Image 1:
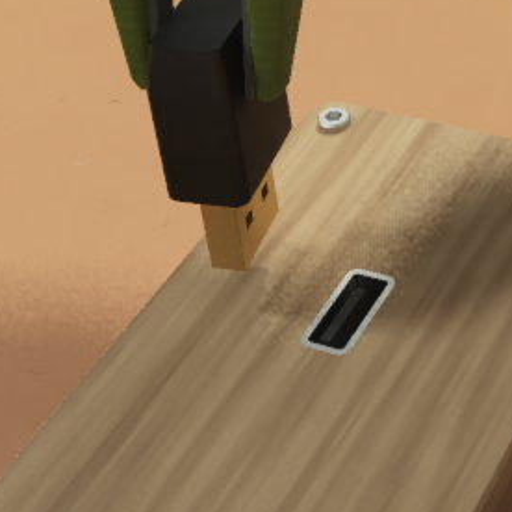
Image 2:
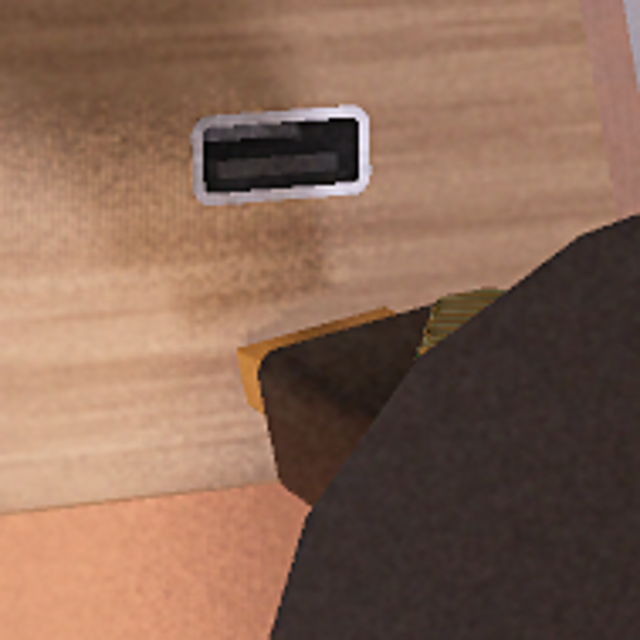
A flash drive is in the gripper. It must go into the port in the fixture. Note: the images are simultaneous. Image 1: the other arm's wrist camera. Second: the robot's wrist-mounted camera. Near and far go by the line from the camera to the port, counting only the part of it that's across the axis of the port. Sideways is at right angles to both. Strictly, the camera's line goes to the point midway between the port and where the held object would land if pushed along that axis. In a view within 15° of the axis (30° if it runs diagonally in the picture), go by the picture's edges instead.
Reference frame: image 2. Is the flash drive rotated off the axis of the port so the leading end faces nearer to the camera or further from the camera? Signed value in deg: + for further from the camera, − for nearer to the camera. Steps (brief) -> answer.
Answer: Leading end at (316, 355)
10 mm back along its center line: (369, 385)
If it were straight, that would be at (372, 385)
The difference has a component of 2.4 px nearer to the camera
At about 13.09 px/mm, that's 2.4 / 13.09 = 0.2 mm
Its tail end leans asin(0.2 / 10) = 1° that way, so its leading end points further from the camera
Answer: +1

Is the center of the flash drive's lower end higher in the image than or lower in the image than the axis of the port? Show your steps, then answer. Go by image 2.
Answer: Leading end at (316, 355), port at (281, 155)
Gap along the axis ≈ 7.5 mm
Pushed straight in, it lands at (279, 335)
Its miss has a component of 166.2 px toward the bottom of the picture
Scale that way ≈ 13.14 px/mm
Offset = 166.2 / 13.14 = 12.6 mm
Answer: Lower

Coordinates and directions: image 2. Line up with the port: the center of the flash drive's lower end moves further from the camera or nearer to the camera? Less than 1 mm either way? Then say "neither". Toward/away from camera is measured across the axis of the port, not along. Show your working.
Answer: Image 2: leading end at (316, 355), port at (281, 155)
Image 1: leading end at (246, 238), port at (348, 310)
Let g be the gap along the axis, d the offset away from image 2's camera, and s the offset downward in image 2
s ≈ 12.7 mm
In image 2 it looks 7.0 mm out along the axis: 0.39 g + 0.92 d - 0.09 s = 7.0
In image 1 it looks 11.2 mm out along the axis: 0.73 g - 0.33 d + 0.6 s = 11.2
Solving: g = 7.5 mm, d = 5.7 mm
Answer: Nearer

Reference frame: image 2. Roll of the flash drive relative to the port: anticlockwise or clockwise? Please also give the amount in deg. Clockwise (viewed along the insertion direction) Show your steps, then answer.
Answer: Across its leading end, its midline runs from (311, 326) to (322, 384)
Matched to the port, that would run from (316, 325) to (317, 385)
So it's rolled about 10° anticlockwise
Answer: Anticlockwise, 10°

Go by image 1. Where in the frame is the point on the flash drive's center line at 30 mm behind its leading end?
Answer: (210, 40)

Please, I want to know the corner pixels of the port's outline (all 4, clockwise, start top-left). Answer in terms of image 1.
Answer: (354, 273), (389, 281), (342, 351), (306, 341)

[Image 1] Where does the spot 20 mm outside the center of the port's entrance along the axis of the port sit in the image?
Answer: (328, 186)

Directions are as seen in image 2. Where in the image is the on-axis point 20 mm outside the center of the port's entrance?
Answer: (391, 191)

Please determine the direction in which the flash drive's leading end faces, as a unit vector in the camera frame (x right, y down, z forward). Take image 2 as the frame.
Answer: [-0.27, -0.11, 0.96]

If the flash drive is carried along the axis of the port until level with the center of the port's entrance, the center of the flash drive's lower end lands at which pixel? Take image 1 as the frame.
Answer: (255, 282)

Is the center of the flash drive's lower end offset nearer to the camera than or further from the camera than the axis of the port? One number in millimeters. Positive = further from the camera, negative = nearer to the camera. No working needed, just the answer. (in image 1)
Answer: +8.8

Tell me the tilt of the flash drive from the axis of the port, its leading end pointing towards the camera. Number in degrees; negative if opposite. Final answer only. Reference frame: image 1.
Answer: +1
